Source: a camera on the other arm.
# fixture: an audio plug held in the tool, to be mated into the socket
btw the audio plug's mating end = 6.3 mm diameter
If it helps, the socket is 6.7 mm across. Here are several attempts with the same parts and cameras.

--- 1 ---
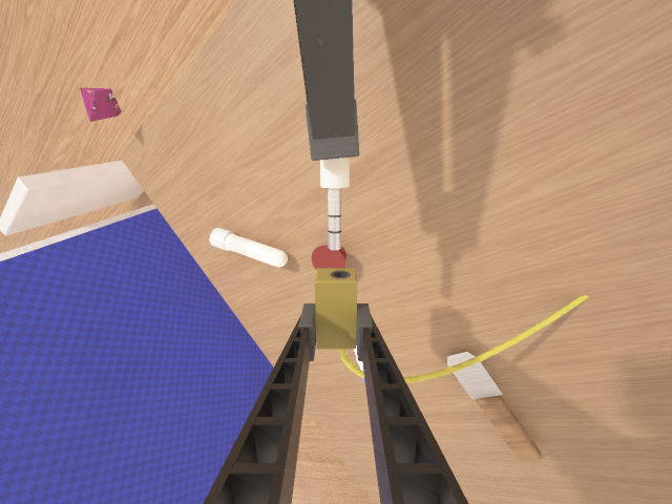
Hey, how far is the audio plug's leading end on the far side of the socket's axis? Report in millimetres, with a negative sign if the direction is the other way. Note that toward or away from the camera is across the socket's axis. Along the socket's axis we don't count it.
4.8

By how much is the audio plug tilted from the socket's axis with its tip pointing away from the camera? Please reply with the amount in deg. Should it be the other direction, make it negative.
0
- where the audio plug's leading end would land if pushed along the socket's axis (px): (334, 270)
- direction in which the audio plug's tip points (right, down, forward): [0.00, 0.94, 0.34]

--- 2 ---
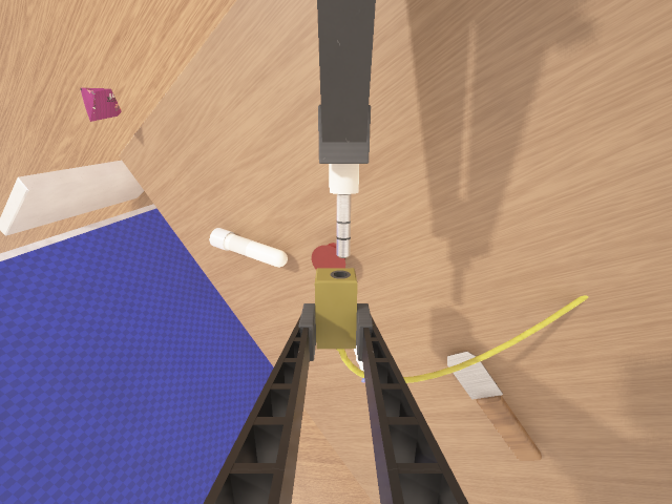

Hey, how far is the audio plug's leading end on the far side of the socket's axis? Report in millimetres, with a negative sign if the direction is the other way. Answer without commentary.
0.0

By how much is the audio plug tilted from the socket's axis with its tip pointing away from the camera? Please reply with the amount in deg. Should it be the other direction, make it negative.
0
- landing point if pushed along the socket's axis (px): (343, 274)
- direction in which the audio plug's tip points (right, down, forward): [0.00, 0.94, 0.33]

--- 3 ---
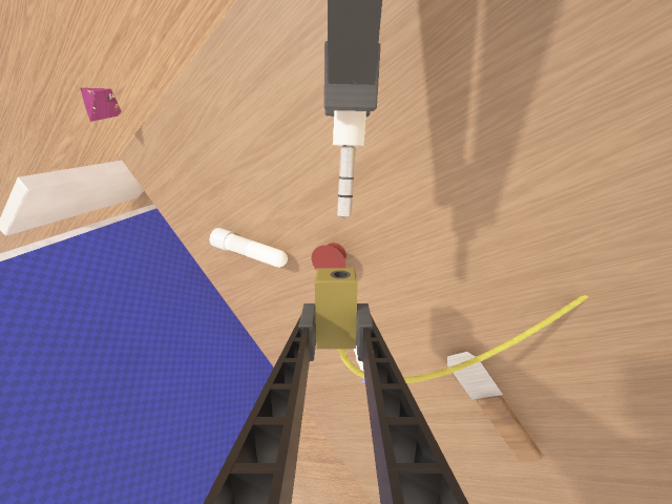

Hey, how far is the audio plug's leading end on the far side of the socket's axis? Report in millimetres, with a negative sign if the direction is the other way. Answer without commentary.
-0.9

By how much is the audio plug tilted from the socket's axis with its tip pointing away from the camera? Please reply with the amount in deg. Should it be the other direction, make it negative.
-2
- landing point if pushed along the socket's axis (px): (343, 275)
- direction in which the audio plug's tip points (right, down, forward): [-0.05, 0.95, 0.30]

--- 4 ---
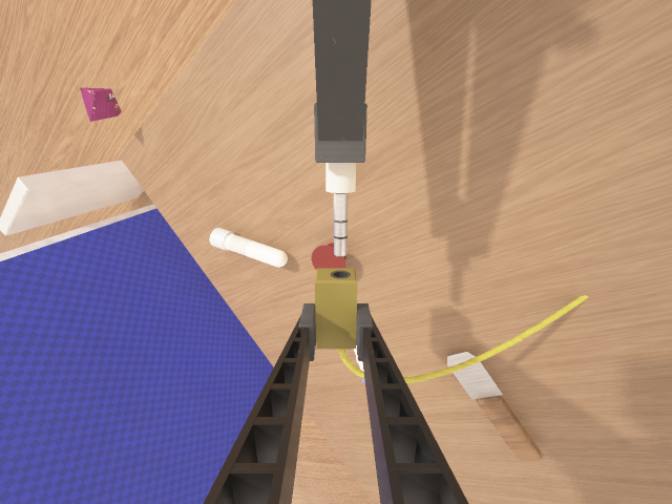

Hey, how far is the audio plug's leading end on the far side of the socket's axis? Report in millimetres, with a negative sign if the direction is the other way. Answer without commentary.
0.0

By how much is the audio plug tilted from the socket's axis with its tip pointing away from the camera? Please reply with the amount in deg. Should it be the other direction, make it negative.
0
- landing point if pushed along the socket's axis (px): (340, 274)
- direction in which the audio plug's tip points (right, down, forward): [0.00, 0.94, 0.34]

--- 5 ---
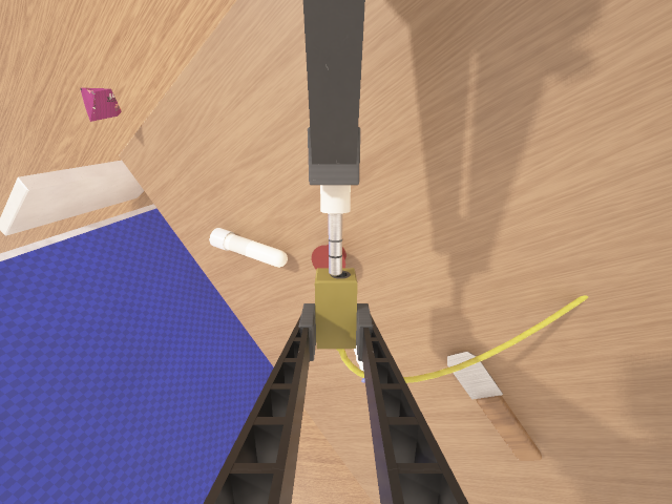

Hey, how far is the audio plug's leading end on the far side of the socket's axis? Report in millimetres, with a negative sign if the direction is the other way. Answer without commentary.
-3.2

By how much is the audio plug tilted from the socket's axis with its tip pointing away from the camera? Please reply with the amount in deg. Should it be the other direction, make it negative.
0
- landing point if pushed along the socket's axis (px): (335, 277)
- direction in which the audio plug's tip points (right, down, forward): [0.00, 0.94, 0.34]
